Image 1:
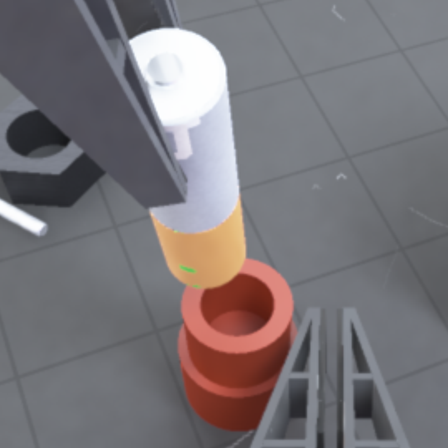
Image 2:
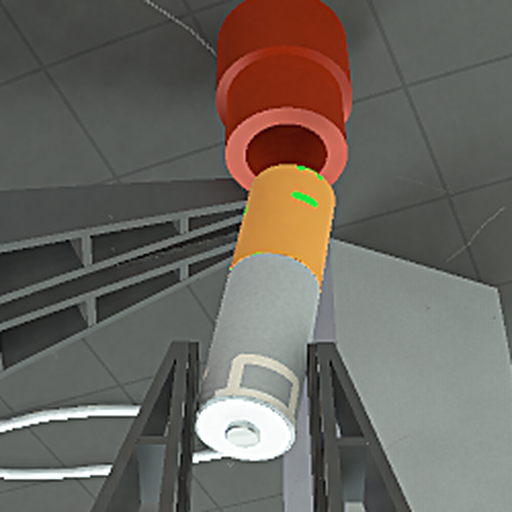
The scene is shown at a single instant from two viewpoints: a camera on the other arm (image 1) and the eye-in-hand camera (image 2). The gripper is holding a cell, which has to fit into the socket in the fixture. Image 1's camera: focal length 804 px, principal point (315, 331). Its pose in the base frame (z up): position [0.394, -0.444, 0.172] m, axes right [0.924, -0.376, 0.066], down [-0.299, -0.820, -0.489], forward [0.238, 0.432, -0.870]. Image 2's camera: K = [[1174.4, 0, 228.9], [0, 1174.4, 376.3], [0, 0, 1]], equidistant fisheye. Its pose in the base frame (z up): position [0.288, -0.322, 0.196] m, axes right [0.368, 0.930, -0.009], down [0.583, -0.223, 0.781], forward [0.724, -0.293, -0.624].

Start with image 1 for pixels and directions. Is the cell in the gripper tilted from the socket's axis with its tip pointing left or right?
Right
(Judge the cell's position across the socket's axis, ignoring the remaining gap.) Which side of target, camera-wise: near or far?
Far.
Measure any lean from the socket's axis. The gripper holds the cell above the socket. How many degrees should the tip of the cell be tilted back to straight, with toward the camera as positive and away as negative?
+9°
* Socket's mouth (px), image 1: (237, 303)
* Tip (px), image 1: (206, 252)
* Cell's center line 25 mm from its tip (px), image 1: (190, 180)
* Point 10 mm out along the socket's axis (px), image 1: (236, 276)
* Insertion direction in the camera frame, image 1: [-0.07, 0.49, 0.87]
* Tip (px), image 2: (292, 196)
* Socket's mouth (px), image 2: (286, 155)
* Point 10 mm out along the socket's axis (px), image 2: (287, 192)
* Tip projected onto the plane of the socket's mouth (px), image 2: (289, 132)
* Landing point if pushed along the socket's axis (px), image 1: (210, 301)
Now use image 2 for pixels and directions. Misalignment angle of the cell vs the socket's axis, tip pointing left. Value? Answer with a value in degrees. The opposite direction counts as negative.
-9
